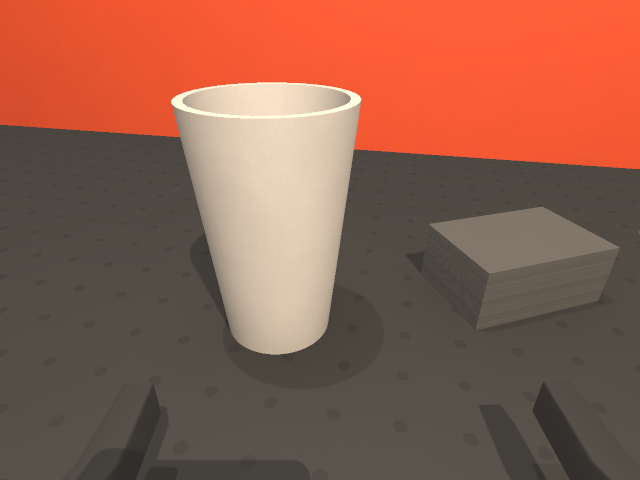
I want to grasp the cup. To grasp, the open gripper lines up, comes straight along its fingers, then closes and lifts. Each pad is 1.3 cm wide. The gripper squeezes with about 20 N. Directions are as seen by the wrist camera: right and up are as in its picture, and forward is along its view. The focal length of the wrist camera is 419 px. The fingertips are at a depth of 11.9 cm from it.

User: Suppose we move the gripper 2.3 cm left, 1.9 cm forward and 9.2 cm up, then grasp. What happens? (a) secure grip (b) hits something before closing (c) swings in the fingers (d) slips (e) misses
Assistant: a

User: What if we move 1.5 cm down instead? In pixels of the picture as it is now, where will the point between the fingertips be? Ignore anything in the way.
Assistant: [348, 451]

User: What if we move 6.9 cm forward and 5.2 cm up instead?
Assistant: [338, 223]
